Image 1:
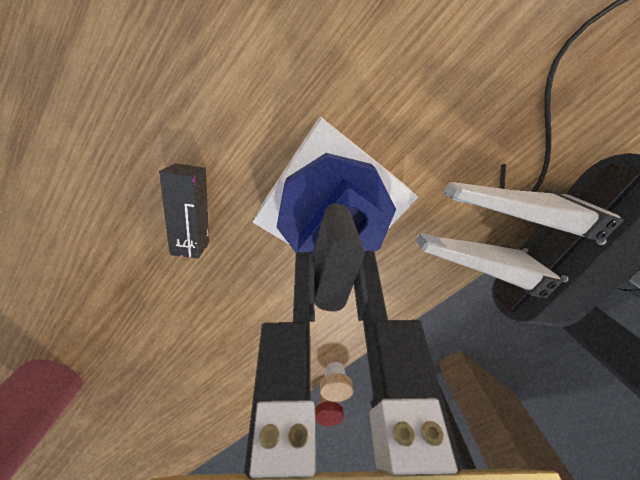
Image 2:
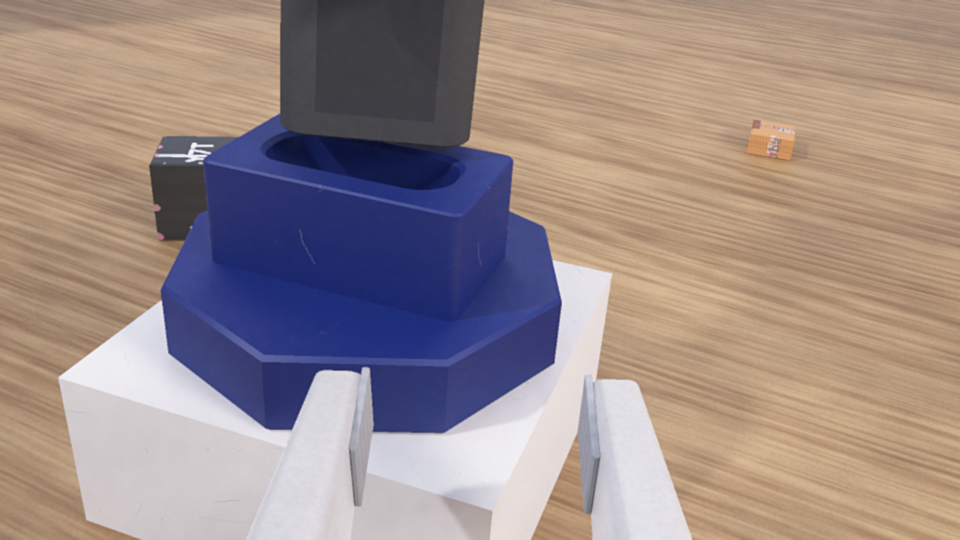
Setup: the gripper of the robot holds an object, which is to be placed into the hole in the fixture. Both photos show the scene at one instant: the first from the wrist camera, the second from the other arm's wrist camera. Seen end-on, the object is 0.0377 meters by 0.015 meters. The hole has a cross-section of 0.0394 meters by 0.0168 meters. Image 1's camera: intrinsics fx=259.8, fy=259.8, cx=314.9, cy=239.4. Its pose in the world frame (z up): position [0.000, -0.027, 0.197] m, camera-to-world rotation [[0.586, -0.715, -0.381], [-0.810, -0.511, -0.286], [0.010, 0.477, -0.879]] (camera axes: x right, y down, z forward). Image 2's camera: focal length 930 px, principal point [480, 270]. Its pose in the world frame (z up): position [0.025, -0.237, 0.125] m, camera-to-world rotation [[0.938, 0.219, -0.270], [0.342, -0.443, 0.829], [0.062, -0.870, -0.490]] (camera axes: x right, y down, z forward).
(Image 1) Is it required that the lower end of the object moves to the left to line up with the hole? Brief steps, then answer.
Leading end at [331, 233], hole at [340, 235]
Gap along the axis ≈ 3.7 mm
Pushed straight in, it lands at [330, 230]
Its miss has a component of 8.3 px to the left
Scale that way ≈ 1.62 px/mm
Offset = 8.3 / 1.62 = 5.1 mm
Final answer: no
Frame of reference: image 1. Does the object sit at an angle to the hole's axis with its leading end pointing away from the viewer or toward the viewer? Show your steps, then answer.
Leading end at [331, 233]
30 mm back along its center line: [335, 258]
If it were straight, that would be at [335, 260]
The difference has a component of 2.3 px toward the viewer
At about 1.69 px/mm, that's 2.3 / 1.69 = 1.4 mm
Its back end leans asin(1.4 / 30) = 3° that way, so its leading end points away from the viewer
Final answer: away
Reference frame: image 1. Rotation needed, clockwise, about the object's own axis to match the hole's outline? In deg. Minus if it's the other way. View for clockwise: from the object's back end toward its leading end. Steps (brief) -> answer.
Across its leading end, its midline runs from [319, 230] to [342, 235]
Matched to the hole, that would run from [321, 226] to [340, 239]
So it's rolled about 22° anticlockwise
Final answer: 22
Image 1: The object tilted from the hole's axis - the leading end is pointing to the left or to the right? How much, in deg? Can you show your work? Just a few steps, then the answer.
Leading end at [331, 233]
30 mm back along its center line: [335, 258]
If it were straight, that would be at [335, 260]
The difference has a component of 0.5 px to the right
At about 2.01 px/mm, that's 0.5 / 2.01 = 0.2 mm
Its back end leans asin(0.2 / 30) = 0° that way
Final answer: 0 deg
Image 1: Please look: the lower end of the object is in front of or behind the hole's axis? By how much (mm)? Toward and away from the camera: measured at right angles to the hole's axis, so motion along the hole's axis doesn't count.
in front, 4.8 mm
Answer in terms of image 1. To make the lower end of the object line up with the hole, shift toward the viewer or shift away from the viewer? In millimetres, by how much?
away, 4.8 mm
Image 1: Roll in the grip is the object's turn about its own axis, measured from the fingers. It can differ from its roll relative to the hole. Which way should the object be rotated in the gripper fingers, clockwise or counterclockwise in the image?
Counterclockwise
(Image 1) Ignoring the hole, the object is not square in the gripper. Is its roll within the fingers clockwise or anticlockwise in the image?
Clockwise
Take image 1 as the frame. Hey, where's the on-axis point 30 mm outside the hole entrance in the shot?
[345, 262]
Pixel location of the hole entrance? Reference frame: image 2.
[362, 157]
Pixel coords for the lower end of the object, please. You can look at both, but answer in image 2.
[376, 128]
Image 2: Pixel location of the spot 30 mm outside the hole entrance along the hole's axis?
[362, 3]
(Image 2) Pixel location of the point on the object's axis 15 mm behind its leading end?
[380, 54]
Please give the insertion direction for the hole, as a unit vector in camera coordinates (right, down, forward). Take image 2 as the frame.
[-0.06, 0.87, 0.49]
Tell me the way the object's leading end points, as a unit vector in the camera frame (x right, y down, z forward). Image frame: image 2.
[-0.11, 0.87, 0.48]
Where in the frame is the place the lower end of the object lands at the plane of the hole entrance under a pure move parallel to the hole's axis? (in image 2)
[375, 145]
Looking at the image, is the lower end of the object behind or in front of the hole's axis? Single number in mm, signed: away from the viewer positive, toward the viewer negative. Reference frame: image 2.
6.5
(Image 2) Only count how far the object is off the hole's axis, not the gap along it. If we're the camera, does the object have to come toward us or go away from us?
toward us
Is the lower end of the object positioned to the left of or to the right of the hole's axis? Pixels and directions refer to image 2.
right
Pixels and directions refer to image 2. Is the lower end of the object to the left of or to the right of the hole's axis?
right
